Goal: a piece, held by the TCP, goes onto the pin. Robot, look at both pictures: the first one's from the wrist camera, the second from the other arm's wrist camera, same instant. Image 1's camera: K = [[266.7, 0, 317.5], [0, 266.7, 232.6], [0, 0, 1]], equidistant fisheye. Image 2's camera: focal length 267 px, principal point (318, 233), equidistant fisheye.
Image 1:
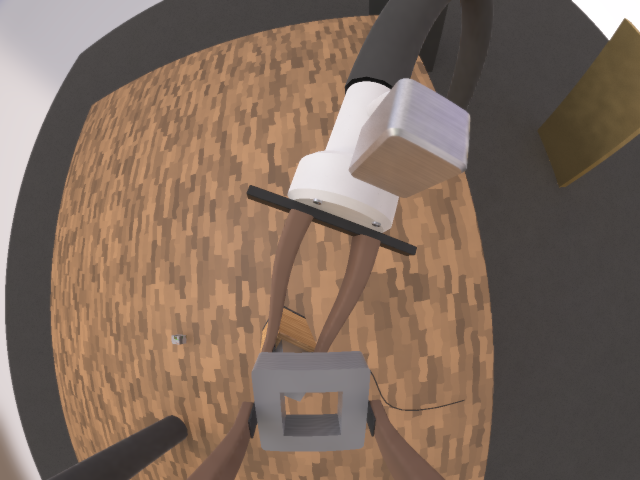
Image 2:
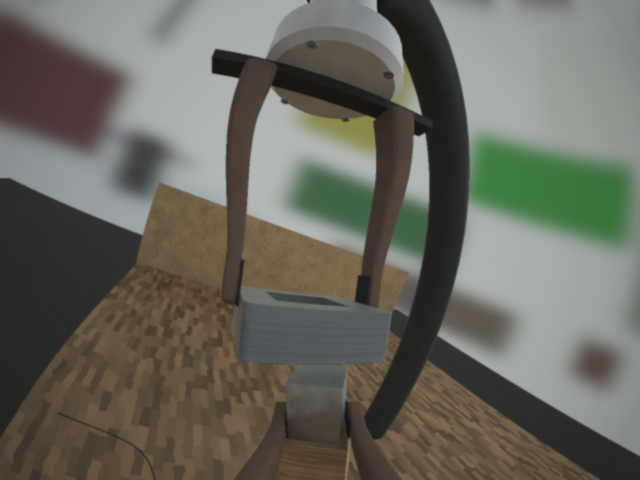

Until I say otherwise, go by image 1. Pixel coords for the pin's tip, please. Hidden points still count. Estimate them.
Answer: (292, 380)

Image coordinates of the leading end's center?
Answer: (311, 394)

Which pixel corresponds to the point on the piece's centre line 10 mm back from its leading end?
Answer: (311, 406)

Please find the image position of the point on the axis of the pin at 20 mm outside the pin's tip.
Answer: (295, 401)

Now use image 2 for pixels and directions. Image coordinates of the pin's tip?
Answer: (319, 374)

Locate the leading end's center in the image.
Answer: (298, 342)

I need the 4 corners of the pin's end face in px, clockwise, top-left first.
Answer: (300, 362), (347, 365), (342, 388), (285, 382)

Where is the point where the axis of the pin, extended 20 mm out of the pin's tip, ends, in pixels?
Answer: (319, 327)

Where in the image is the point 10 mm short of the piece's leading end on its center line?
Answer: (301, 317)

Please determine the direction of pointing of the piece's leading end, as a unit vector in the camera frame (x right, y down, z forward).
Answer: [-0.12, 0.98, -0.15]

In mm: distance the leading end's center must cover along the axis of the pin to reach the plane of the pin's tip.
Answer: 14.2 mm

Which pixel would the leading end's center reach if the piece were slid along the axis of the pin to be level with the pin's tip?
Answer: (298, 375)

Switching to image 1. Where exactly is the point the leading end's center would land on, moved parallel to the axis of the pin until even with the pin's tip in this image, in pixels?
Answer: (307, 381)

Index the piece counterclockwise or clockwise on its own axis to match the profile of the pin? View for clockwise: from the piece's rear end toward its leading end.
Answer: clockwise

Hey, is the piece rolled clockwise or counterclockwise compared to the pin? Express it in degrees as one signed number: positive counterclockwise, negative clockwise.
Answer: 30

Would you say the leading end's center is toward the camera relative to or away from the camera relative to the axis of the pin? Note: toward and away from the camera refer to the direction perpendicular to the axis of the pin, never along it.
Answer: away

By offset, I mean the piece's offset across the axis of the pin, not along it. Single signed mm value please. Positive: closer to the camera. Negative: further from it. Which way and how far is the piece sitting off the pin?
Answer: -1.9

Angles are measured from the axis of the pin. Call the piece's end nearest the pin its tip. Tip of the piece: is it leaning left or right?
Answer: Right.

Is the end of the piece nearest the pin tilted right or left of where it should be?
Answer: right

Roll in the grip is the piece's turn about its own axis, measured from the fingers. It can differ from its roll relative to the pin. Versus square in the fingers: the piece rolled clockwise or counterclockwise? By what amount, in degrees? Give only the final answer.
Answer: 0°

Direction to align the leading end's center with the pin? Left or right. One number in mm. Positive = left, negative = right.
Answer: 8.0

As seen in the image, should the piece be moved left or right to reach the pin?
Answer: Left

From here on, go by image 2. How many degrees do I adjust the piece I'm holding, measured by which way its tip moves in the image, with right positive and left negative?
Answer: 6°
